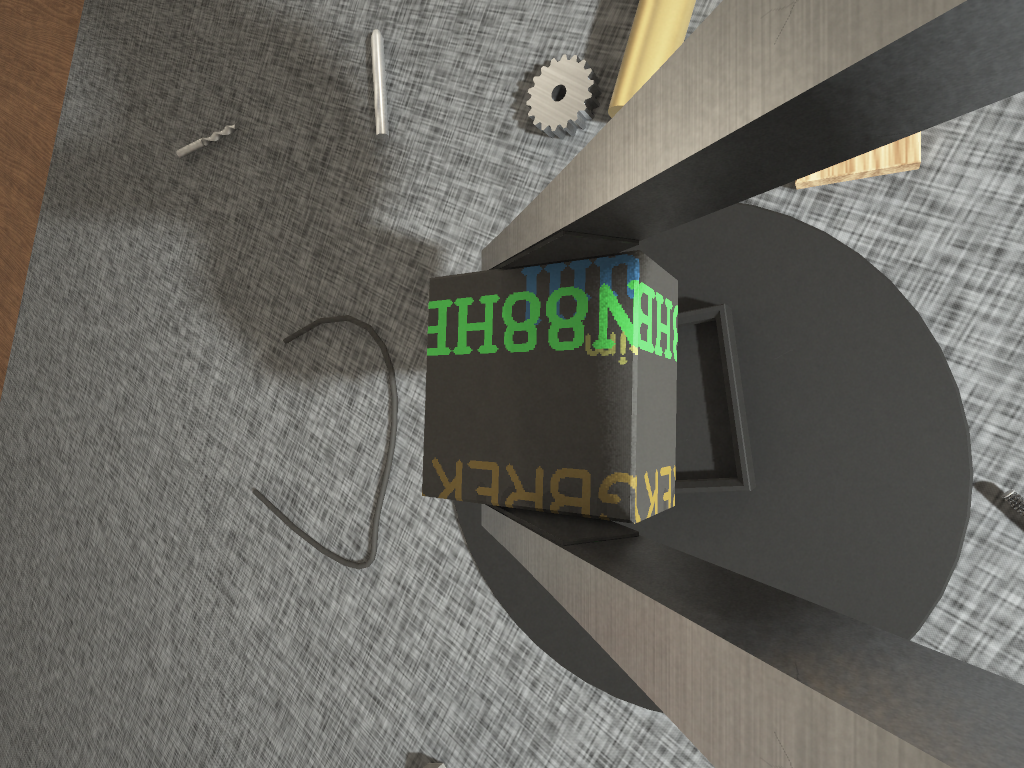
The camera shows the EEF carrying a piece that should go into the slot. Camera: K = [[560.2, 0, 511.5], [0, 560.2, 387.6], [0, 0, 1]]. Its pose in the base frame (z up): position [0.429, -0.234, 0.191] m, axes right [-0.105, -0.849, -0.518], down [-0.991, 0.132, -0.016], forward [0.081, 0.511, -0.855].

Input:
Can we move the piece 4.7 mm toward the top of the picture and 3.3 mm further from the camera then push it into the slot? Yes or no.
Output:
No. That move goes the wrong way. Swing the piece's rear end 2° toward the bottom of the picture, pivoting on its leading end. Turn it 8° anticlockwise, as seen from its rear end. Move the piece 4.7 mm toward the bottom of the picture and 3.3 mm further from the camera. Then push it straight in.

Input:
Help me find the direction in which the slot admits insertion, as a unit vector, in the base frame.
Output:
[0.00, 0.00, -1.00]

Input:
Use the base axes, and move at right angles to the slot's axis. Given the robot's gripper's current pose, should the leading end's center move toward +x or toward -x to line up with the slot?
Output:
-x

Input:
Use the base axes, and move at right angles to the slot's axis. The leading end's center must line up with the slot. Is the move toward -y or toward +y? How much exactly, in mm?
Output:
3.8 mm +y

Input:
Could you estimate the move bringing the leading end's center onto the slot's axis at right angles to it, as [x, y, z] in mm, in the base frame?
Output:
[-4.3, 3.8, 0.0]
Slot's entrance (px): (645,406)
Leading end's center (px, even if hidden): (575,392)
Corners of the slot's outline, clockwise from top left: (568,344), (714,316), (736,480), (584,486)
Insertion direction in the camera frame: [0.52, 0.02, 0.86]
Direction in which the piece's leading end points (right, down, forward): [0.52, 0.06, 0.85]
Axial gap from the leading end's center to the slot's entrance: 68.1 mm
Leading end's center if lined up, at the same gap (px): (563,410)
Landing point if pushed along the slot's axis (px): (654,393)
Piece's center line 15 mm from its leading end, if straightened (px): (548,391)
